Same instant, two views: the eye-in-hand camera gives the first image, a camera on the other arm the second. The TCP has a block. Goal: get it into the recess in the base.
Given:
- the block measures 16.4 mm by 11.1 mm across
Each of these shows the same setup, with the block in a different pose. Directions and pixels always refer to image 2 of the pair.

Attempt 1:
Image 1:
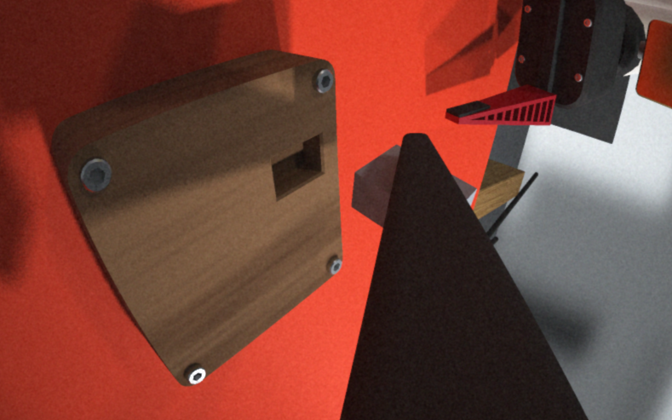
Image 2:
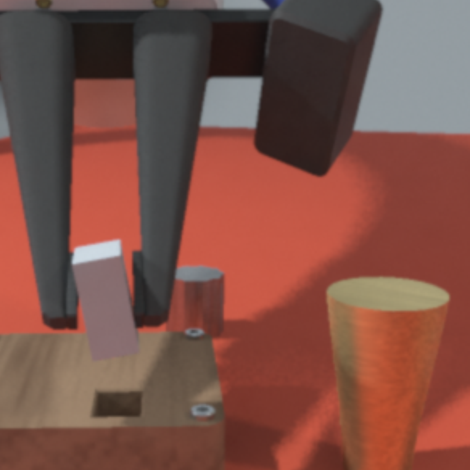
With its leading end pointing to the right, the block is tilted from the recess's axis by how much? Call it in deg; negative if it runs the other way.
10

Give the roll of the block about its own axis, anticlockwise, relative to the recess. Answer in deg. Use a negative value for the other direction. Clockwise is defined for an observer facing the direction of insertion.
3

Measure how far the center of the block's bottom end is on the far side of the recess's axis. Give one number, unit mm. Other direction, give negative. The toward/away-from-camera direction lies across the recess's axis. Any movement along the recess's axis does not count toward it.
-8.5

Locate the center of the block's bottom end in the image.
(116, 345)

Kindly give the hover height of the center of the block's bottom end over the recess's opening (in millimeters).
18.4 mm

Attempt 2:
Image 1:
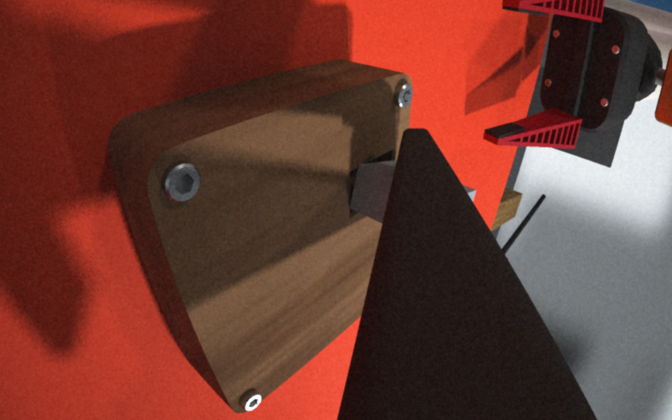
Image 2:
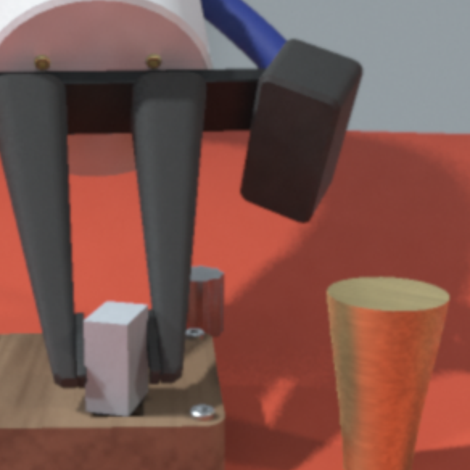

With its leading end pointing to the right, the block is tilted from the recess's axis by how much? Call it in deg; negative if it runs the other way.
-1

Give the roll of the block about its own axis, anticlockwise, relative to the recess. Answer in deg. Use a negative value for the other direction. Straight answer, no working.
-17

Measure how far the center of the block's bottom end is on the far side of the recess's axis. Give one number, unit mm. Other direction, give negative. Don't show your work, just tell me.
0.1

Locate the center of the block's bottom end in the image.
(117, 401)

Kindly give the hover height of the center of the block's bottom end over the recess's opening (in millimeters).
0.2 mm

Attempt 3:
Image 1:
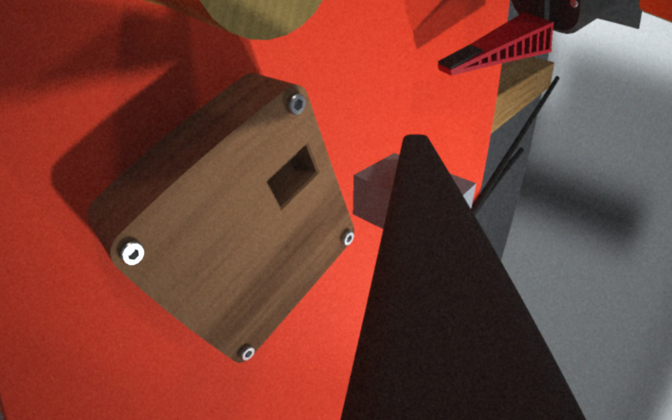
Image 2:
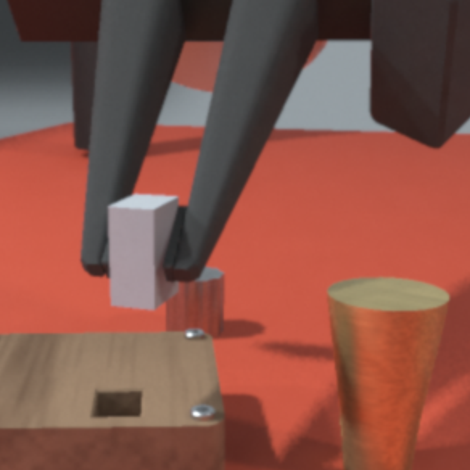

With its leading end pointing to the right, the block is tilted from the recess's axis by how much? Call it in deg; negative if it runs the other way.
0

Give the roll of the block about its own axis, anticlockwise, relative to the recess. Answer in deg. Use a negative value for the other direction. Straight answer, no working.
-21

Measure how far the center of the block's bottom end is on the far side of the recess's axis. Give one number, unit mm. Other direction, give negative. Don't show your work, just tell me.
-5.0

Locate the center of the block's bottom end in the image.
(145, 298)

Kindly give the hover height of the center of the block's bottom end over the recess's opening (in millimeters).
29.1 mm

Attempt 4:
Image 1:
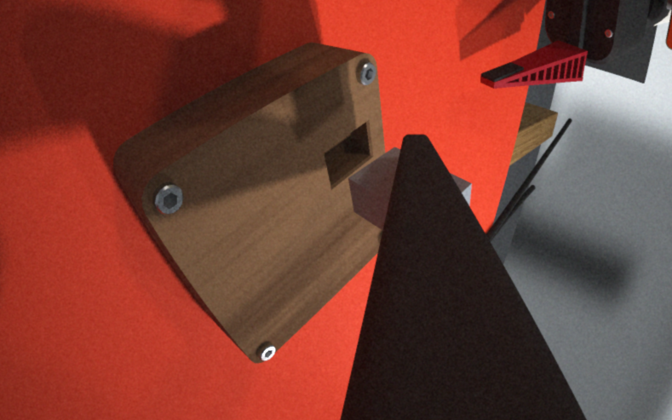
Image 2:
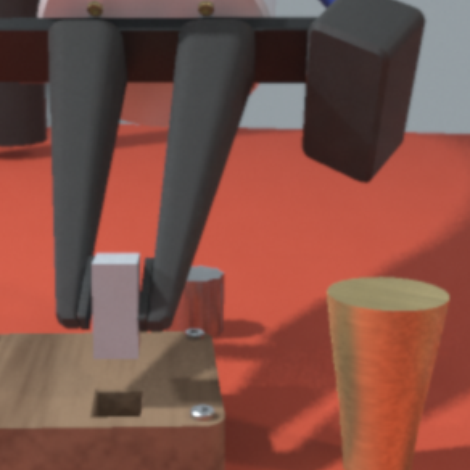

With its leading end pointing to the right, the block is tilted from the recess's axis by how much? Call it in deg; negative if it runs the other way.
-1

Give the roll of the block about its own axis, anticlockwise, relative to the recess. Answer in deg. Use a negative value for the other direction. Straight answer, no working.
-1

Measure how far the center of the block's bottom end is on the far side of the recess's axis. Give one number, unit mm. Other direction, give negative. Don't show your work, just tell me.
4.5

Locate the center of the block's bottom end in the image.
(117, 350)

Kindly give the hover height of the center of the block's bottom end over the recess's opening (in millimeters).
12.6 mm

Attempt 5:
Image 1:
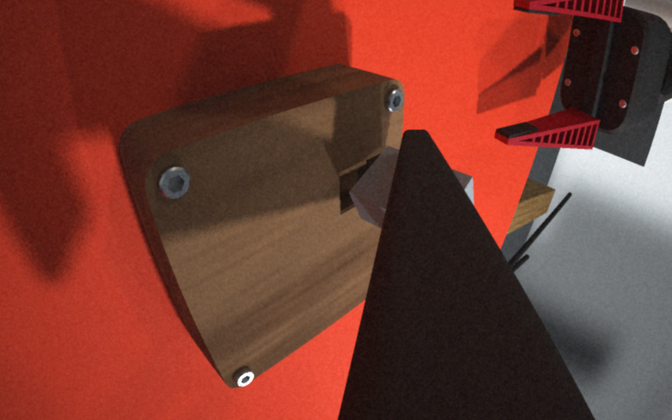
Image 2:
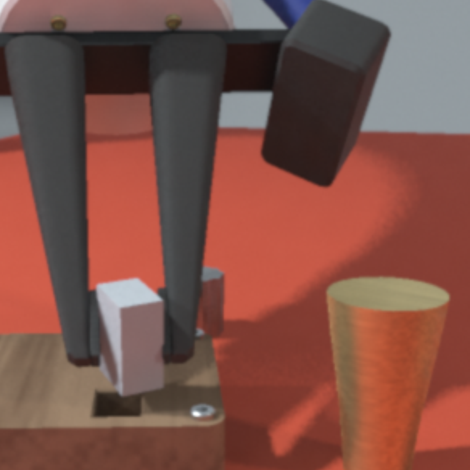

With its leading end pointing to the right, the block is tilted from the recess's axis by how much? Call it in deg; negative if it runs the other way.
0

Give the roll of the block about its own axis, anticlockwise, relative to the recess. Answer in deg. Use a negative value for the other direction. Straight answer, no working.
23

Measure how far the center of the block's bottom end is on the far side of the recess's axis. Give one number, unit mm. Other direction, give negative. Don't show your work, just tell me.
2.2

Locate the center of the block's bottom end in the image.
(130, 378)

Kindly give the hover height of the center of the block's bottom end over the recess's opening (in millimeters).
5.5 mm
